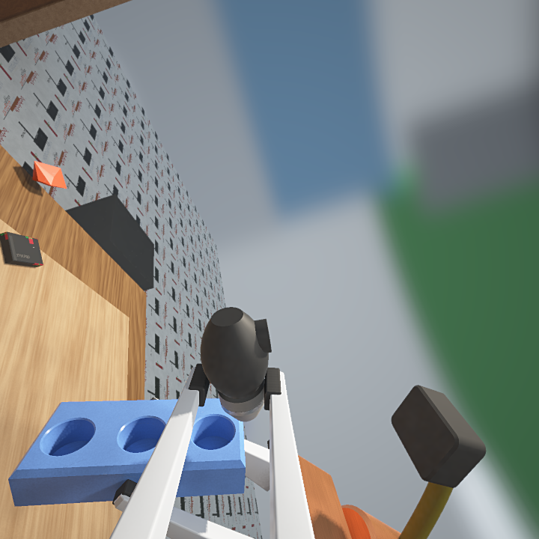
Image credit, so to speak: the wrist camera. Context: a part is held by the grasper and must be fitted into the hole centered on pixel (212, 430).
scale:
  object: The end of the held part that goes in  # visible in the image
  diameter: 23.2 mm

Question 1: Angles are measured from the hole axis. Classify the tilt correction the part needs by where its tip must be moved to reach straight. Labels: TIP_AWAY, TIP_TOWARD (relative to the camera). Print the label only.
TIP_TOWARD
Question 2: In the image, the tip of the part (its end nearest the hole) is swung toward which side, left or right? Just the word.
right
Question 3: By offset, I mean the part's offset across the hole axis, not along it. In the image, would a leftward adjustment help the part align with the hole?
Yes
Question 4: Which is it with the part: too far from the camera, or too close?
Too close to the camera, 7 mm.
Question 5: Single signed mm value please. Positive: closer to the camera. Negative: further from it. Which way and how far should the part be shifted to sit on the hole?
-7
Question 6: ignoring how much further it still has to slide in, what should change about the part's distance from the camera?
make it farther
